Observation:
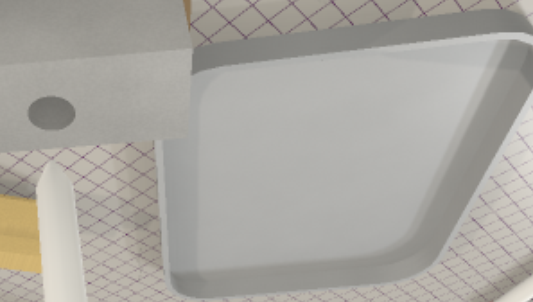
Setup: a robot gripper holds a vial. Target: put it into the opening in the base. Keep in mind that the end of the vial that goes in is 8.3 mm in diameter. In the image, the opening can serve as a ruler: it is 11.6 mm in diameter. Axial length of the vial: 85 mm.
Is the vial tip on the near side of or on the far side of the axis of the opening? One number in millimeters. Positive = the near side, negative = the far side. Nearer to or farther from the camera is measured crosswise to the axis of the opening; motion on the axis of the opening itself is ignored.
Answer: -1.8
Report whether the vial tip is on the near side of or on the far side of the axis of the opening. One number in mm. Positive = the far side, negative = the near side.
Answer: +1.8
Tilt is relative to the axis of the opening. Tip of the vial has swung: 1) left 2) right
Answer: 1
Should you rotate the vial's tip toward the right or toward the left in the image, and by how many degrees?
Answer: Toward the right, 5°
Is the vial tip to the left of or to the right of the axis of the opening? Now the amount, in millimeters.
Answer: right, 0.2 mm
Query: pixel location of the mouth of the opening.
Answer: (51, 114)
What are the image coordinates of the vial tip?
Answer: (52, 162)
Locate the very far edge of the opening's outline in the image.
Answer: (51, 130)
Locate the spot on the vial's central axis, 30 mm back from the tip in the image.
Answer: (63, 275)
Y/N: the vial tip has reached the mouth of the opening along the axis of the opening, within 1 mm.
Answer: no
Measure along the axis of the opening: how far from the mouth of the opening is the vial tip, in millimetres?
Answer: 14.0 mm
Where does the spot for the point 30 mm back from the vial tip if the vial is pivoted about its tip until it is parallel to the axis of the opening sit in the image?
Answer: (51, 275)
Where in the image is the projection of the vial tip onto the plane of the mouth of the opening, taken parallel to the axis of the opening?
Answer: (52, 119)
